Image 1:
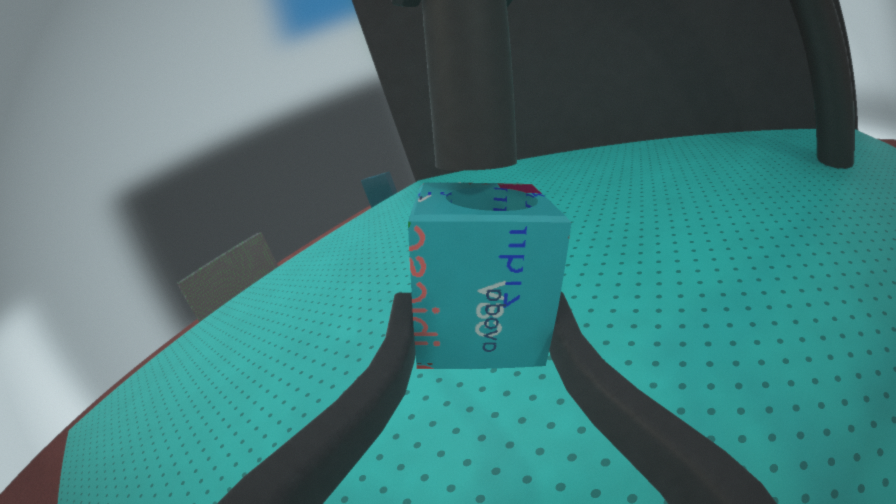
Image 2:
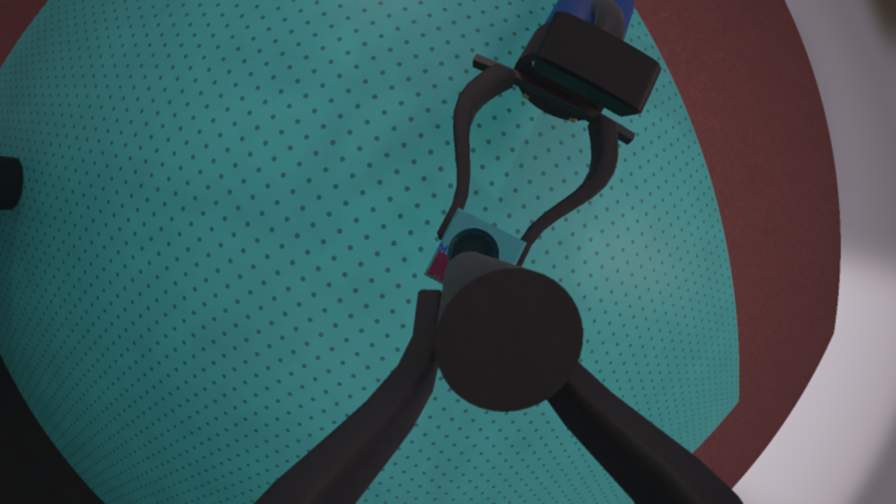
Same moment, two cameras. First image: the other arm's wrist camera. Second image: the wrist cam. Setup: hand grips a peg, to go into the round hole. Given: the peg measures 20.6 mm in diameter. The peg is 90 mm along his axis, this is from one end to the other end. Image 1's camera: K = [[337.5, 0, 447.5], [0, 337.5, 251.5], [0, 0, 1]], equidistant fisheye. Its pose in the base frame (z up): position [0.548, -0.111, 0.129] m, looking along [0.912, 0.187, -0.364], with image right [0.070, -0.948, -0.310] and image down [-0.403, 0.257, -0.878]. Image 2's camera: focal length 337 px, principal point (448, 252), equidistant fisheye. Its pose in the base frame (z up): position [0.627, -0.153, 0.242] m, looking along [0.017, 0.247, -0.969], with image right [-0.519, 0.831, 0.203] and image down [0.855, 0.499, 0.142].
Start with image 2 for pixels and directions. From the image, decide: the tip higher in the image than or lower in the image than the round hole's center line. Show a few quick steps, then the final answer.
Tip at (469, 277), round hole at (473, 253)
Gap along the axis ≈ 6.6 mm
Pushed straight in, it lands at (469, 276)
Its miss has a component of 22.8 px toward the bottom of the picture
Scale that way ≈ 2.41 px/mm
Offset = 22.8 / 2.41 = 9.5 mm
Final answer: lower
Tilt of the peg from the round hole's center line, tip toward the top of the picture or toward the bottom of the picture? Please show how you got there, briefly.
Tip at (469, 277)
50 mm back along its center line: (482, 297)
If it were straight, that would be at (469, 288)
The difference has a component of 8.9 px toward the bottom of the picture
At about 4.0 px/mm, that's 8.9 / 4.0 = 2.2 mm
Its tail end leans asin(2.2 / 50) = 3° that way, so its tip points toward the top of the picture
Final answer: up
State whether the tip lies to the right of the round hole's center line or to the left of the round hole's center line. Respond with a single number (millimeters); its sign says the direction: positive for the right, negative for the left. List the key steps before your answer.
Tip at (469, 277), round hole at (473, 253)
Gap along the axis ≈ 6.6 mm
Pushed straight in, it lands at (469, 276)
Its miss has a component of 3.3 px to the left
Scale that way ≈ 2.41 px/mm
Offset = 3.3 / 2.41 = 1.4 mm
Final answer: -1.4
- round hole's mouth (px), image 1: (492, 197)
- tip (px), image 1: (476, 163)
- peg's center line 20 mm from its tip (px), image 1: (471, 85)
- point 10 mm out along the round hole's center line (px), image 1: (493, 155)
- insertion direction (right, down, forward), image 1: [0.00, 0.91, 0.40]
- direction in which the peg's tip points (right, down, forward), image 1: [0.08, 0.92, 0.39]
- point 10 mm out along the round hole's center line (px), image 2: (473, 253)
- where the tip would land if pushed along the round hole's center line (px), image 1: (475, 188)
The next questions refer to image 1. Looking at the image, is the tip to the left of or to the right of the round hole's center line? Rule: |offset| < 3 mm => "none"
left
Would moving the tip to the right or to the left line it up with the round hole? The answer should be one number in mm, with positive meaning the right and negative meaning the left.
4.1
